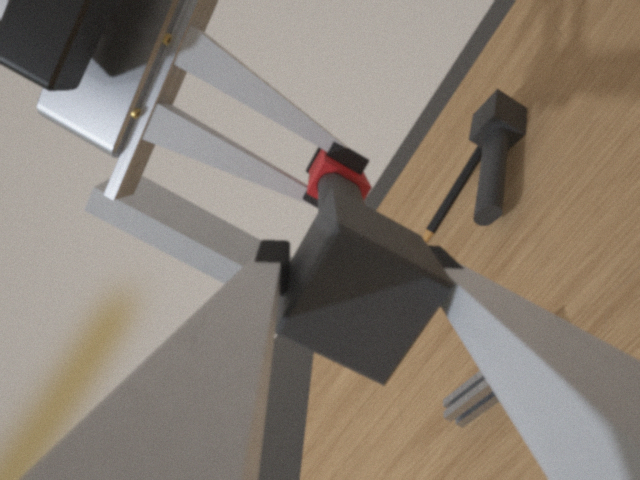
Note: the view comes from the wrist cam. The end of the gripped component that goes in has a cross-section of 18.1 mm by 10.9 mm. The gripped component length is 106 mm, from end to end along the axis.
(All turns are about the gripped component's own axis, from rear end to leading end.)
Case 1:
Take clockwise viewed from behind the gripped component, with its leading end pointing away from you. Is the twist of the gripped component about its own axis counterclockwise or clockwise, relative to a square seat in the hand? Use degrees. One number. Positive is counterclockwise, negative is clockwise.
-26.2

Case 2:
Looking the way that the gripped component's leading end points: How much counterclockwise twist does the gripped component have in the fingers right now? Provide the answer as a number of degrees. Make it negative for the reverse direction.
-26.2

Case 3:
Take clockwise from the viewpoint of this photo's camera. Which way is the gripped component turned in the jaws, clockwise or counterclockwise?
Clockwise
